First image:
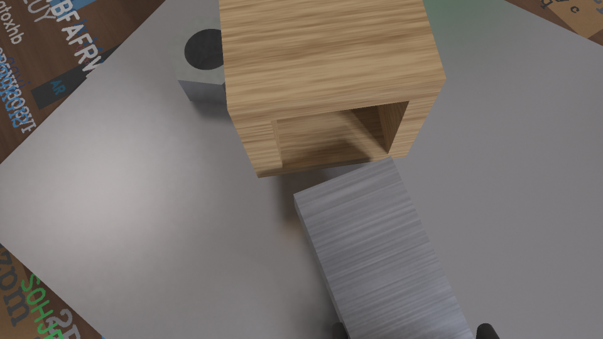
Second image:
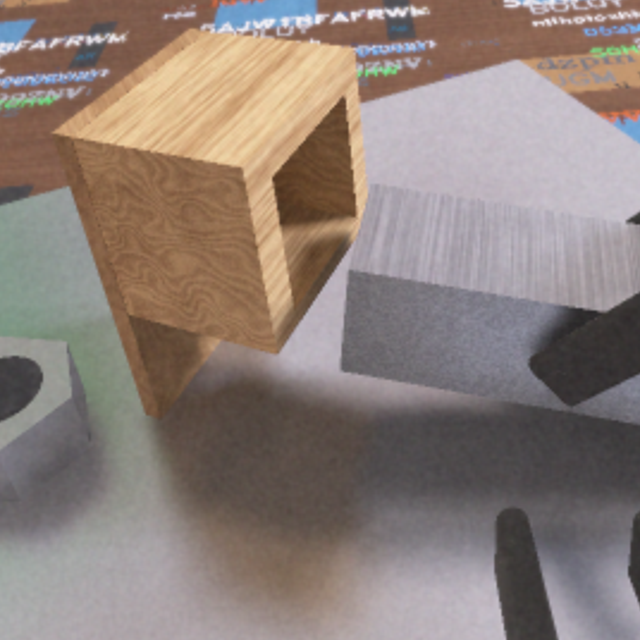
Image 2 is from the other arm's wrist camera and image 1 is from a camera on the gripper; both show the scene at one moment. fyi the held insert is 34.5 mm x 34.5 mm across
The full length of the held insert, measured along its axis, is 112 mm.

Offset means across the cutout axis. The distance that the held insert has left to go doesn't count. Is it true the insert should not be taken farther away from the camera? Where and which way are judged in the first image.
Yes
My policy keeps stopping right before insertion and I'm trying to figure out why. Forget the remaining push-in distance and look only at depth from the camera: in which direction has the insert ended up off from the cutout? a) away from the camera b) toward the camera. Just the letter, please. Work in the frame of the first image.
a
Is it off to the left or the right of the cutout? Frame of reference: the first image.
left
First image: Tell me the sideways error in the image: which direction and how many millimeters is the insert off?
Left, 2.5 mm
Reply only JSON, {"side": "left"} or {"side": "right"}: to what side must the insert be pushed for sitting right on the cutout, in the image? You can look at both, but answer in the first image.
{"side": "right"}
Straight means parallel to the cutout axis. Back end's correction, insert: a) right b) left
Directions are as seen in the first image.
b
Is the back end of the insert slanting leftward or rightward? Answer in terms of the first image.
It slants rightward.
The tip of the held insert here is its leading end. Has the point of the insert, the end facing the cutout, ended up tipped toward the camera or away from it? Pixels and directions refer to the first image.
Toward the camera
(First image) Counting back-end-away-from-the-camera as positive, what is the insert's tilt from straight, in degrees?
10 degrees
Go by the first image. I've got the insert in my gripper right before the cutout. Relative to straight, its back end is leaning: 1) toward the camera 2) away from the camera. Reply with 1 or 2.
2
